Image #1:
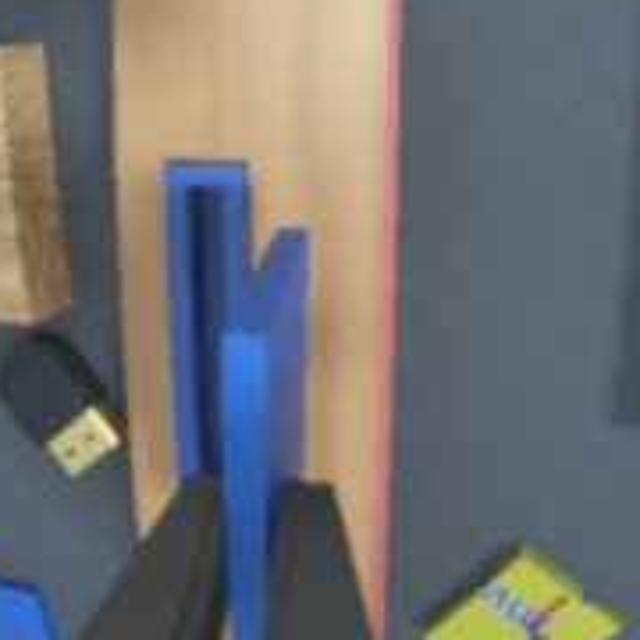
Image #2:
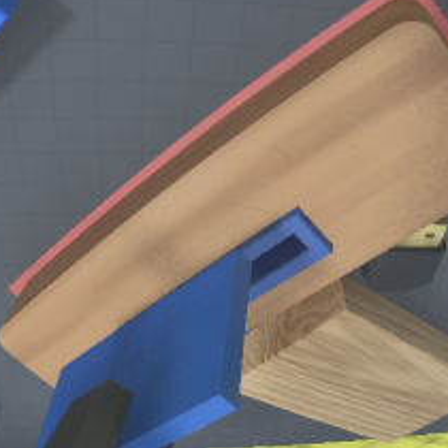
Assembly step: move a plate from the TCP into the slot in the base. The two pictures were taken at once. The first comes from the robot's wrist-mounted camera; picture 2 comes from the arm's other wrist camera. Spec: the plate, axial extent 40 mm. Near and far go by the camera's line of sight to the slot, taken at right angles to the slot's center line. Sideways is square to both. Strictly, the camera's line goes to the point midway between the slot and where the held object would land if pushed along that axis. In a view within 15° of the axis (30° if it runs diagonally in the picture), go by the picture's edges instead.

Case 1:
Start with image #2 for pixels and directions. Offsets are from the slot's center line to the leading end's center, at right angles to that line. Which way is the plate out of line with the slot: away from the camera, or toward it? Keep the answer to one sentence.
It is out of line toward the camera.
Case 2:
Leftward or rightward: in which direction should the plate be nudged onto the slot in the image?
Rightward
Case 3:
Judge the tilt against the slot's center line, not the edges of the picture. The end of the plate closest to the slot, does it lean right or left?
It leans left.
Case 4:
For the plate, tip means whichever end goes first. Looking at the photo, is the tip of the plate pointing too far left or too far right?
It's pointing too far left.
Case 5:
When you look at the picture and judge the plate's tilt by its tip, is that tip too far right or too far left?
The tip is too far left.
